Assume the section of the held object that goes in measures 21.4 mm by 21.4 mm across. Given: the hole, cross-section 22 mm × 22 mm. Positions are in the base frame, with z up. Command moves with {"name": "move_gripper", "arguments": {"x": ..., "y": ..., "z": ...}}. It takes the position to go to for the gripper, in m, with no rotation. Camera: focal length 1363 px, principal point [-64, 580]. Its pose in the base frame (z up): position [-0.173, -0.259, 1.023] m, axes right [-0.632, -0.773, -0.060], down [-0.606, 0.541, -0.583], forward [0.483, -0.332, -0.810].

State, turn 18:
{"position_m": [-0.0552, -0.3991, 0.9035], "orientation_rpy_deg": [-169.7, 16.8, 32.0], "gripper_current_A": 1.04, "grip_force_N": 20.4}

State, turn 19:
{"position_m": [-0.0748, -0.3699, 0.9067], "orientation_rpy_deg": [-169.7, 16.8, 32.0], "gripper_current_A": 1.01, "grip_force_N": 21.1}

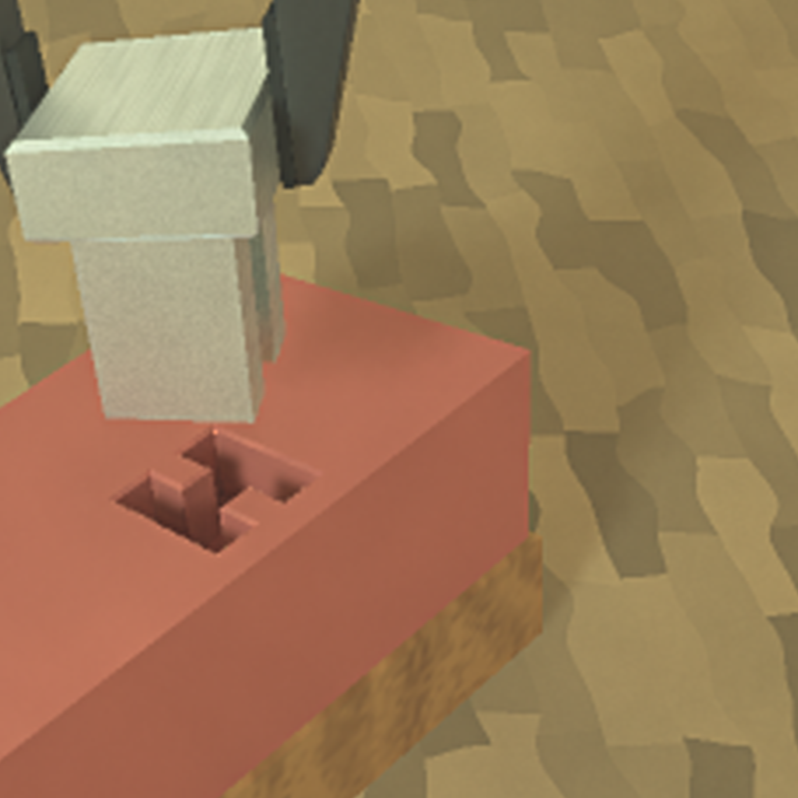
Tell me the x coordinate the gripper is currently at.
-0.0748 m
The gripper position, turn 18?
[-0.0552, -0.3991, 0.9035]
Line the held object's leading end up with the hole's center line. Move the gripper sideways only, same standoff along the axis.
{"name": "move_gripper", "arguments": {"x": -0.0748, "y": -0.3700, "z": 0.9067}}
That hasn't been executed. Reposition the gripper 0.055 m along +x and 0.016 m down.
{"name": "move_gripper", "arguments": {"x": -0.0198, "y": -0.3699, "z": 0.8907}}
